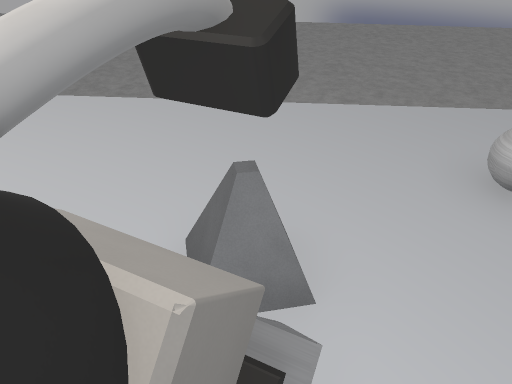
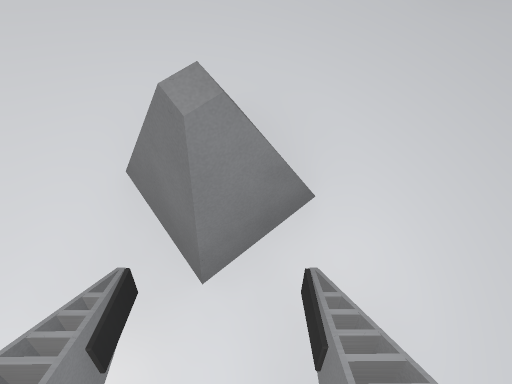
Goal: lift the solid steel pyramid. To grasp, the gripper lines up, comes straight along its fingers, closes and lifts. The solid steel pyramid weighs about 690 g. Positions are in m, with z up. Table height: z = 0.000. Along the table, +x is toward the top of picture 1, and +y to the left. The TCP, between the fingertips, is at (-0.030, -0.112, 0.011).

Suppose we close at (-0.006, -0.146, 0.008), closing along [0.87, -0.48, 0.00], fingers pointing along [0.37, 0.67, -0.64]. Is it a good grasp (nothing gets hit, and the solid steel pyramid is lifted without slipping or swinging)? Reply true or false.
false
